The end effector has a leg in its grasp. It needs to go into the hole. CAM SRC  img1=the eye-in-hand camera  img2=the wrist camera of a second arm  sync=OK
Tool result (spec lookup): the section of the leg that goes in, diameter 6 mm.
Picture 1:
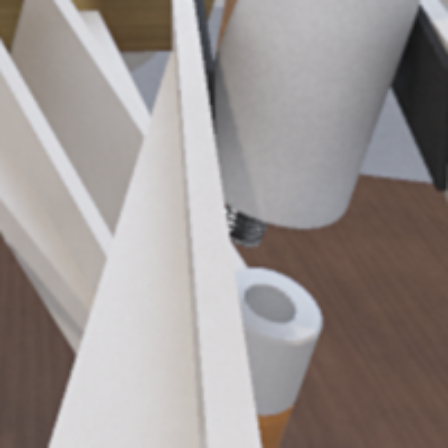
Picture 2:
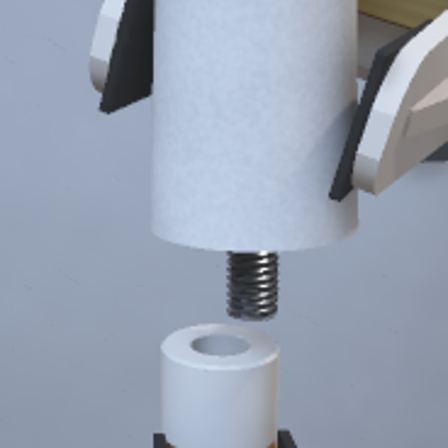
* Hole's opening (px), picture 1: (270, 302)
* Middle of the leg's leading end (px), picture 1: (240, 232)
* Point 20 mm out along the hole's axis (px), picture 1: (314, 174)
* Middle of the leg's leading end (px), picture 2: (252, 314)
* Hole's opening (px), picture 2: (220, 344)
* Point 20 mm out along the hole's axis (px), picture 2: (223, 183)
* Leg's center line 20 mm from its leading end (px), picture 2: (253, 141)
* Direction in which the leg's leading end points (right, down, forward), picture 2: [0.03, 0.97, 0.26]
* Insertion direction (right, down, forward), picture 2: [0.02, 0.95, 0.30]
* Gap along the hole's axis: 0.006 m
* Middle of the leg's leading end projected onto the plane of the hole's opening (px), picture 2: (250, 365)
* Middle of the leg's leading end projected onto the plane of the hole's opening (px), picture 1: (228, 271)
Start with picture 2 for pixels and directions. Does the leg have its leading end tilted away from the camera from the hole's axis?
No
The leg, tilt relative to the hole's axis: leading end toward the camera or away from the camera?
Toward
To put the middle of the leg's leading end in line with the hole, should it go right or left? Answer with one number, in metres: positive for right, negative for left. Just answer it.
-0.004
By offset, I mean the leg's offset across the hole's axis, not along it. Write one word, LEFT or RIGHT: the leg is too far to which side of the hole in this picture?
RIGHT
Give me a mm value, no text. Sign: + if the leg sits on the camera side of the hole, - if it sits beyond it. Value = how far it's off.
6
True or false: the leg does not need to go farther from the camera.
False
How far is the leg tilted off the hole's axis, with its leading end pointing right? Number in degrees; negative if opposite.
1
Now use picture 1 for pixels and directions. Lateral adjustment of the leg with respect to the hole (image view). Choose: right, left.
Right
